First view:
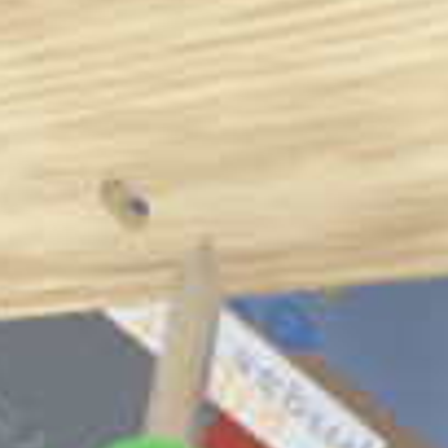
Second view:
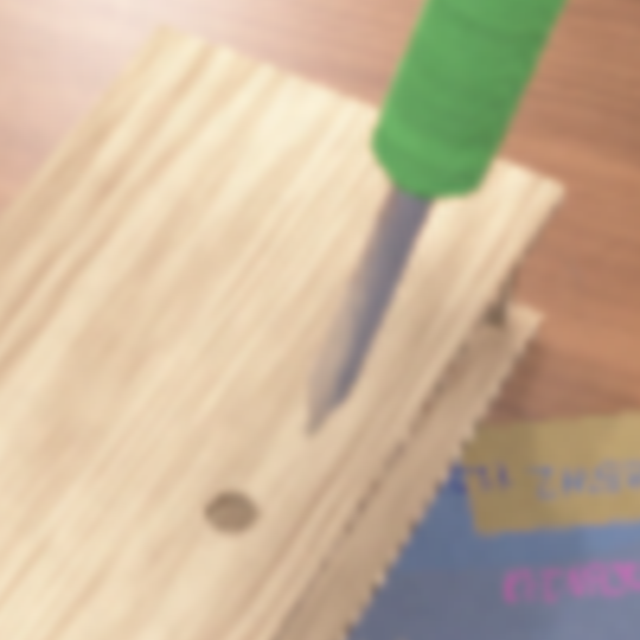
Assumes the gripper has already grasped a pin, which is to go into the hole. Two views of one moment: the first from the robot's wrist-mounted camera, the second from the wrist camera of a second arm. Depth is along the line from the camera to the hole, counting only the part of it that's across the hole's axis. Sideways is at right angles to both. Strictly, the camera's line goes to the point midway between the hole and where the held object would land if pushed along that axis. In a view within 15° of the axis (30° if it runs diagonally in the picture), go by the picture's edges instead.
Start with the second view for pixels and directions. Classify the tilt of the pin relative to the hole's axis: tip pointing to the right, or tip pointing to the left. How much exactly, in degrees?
left, 17°

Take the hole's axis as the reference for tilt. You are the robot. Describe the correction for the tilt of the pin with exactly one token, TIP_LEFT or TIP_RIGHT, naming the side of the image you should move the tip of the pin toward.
TIP_RIGHT

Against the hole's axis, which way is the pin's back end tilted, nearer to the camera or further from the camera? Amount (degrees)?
further, 16°

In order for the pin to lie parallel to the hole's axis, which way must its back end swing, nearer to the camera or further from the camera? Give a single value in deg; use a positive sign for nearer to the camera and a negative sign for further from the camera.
16

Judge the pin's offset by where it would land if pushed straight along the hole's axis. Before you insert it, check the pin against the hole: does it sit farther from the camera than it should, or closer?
Farther

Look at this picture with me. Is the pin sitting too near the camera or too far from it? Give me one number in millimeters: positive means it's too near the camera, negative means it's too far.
-9 mm

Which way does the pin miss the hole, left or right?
right

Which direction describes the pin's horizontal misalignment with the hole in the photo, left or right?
Right
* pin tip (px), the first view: (207, 237)
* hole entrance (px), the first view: (125, 204)
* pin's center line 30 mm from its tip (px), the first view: (174, 424)
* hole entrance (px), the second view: (231, 513)
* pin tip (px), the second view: (308, 436)
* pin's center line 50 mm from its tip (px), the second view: (461, 79)
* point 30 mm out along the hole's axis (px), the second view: (232, 352)
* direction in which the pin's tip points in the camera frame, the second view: [-0.28, 0.77, 0.58]
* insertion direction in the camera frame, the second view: [0.02, 0.62, 0.78]
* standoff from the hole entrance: 3 mm
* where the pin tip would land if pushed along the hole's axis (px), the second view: (307, 451)
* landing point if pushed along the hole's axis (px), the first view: (220, 222)
